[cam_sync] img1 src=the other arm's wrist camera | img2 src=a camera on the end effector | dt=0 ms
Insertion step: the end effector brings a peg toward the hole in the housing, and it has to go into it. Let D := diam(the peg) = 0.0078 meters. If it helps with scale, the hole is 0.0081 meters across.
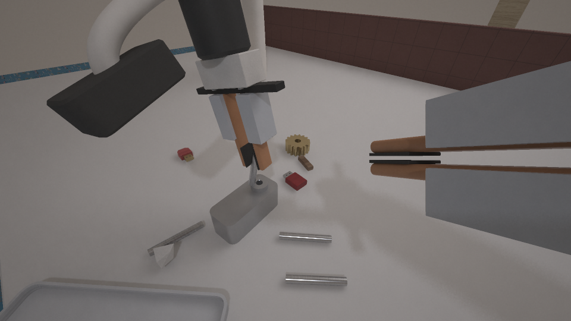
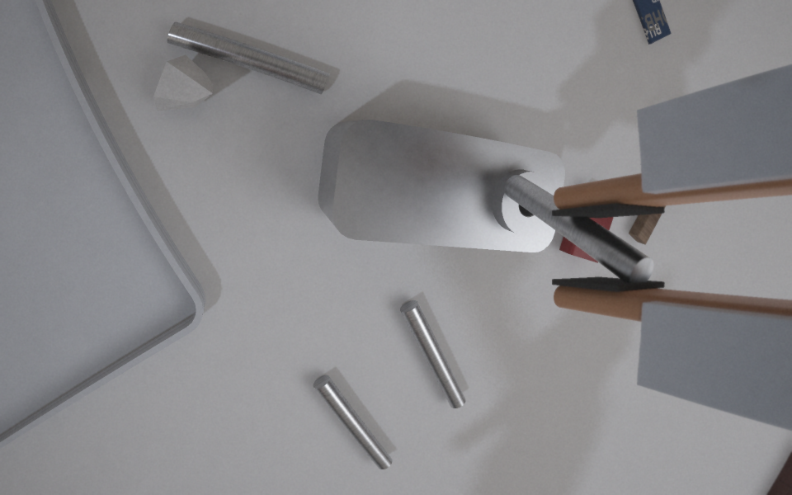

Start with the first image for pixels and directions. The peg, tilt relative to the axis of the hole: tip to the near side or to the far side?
Far side
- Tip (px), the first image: (251, 183)
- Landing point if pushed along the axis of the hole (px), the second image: (513, 186)
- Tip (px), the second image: (515, 186)
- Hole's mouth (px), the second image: (529, 204)
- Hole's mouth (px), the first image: (259, 182)

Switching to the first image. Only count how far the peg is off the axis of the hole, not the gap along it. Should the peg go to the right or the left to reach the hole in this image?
The right
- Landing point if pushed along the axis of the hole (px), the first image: (251, 184)
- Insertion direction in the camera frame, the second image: [-0.30, -0.25, 0.92]
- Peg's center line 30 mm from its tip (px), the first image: (254, 165)
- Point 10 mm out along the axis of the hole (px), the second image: (547, 209)
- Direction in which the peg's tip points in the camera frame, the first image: [-0.20, 0.72, 0.66]
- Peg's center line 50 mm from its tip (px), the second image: (622, 259)
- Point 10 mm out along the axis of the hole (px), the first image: (258, 176)
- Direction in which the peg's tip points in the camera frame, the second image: [-0.30, -0.44, 0.85]
